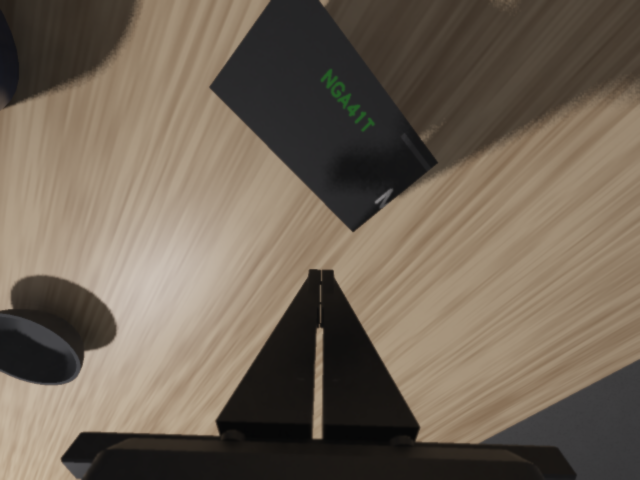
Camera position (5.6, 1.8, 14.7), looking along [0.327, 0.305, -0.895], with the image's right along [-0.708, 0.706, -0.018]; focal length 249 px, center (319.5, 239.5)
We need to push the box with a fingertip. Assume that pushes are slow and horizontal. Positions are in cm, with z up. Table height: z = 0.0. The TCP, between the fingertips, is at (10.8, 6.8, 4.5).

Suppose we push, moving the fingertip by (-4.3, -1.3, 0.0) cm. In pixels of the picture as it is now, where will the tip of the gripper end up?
(371, 202)

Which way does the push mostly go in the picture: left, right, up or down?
up

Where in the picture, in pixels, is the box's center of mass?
(328, 124)

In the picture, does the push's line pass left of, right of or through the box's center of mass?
Right of it

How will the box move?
It slides, and turns counterclockwise by about 15° (seen from above).
